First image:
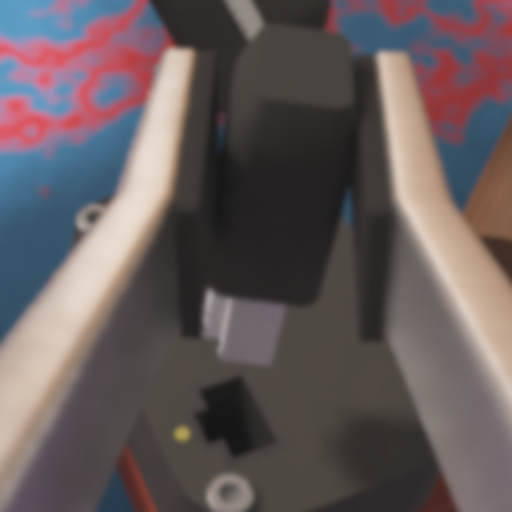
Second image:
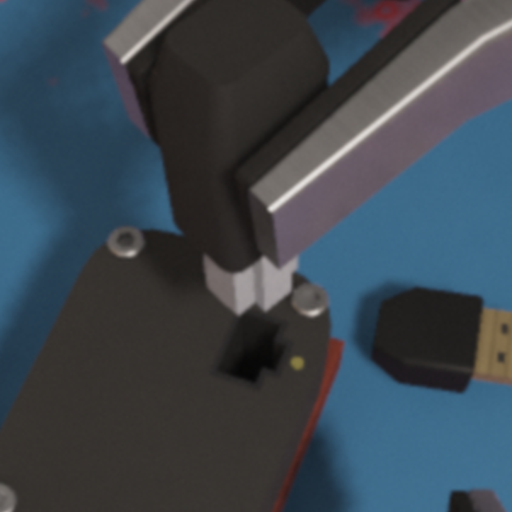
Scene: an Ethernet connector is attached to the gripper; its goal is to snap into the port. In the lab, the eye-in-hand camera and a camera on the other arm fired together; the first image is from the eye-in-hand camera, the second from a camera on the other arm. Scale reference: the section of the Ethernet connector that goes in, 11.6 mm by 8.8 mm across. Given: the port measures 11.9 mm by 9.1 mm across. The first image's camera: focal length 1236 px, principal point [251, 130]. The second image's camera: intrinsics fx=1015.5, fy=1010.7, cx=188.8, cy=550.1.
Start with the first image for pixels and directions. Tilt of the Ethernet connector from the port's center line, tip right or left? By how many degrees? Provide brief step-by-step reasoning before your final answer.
Tip at [246, 327]
30 mm back along its center line: [282, 163]
If it were straight, that would be at [273, 169]
The difference has a component of 7.8 px right
At about 8.82 px/mm, that's 7.8 / 8.82 = 0.9 mm
Its top leans asin(0.9 / 30) = 2° that way, so its tip points left
Answer: Left, 2°
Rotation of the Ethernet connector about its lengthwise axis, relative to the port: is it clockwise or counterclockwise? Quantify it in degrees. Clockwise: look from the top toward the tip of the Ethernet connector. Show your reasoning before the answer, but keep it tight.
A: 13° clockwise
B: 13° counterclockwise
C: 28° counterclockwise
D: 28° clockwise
Across its tip, its midline runs from [213, 323] to [280, 331]
Matched to the port, that would run from [216, 336] to [276, 319]
So it's rolled about 28° clockwise
Answer: D
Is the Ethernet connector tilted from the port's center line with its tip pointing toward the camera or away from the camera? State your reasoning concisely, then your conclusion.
If it were straight, the Ethernet connector would be seen about 37° from end-on
It's seen about 39° from end-on
Its top leans 39 - 37 = 2° away from the camera, so its tip points toward the camera
Answer: Toward
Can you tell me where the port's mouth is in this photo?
[237, 416]
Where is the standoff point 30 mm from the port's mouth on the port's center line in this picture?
[260, 284]
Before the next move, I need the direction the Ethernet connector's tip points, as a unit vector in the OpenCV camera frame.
[-0.14, 0.73, 0.67]
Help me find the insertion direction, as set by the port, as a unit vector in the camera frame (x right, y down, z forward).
[-0.10, 0.71, 0.70]
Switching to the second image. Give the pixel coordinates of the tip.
[252, 278]
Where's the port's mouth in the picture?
[248, 347]
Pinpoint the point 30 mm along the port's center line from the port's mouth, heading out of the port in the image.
[251, 234]
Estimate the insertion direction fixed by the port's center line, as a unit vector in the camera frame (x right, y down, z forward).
[0.05, 0.33, 0.94]
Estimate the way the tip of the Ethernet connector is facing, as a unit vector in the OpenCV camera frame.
[0.10, 0.33, 0.94]
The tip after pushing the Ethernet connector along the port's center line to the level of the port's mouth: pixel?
[251, 351]
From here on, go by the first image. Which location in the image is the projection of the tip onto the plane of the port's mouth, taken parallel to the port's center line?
[231, 414]
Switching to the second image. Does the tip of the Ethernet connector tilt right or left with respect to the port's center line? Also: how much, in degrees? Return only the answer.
Right, 3°
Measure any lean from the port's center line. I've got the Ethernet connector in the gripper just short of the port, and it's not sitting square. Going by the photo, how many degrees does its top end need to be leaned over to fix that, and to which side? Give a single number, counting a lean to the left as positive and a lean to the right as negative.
-3°
